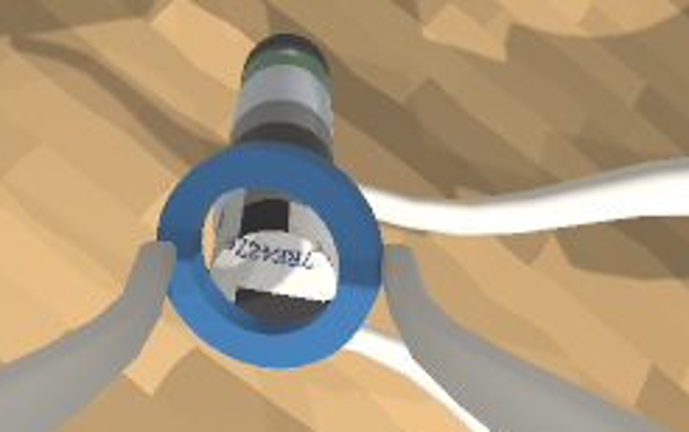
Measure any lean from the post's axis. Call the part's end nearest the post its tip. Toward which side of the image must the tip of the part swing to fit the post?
Left
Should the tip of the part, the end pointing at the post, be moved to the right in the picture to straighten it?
No
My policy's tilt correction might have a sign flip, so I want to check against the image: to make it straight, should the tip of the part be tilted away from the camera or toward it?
The tip should be tilted toward the camera.
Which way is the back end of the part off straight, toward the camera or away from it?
Toward the camera, by 3°.
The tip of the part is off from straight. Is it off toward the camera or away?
away
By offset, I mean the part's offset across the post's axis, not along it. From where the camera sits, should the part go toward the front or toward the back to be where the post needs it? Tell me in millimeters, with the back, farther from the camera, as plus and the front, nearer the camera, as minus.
+13.6 mm
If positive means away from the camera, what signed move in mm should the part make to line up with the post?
+13.6 mm
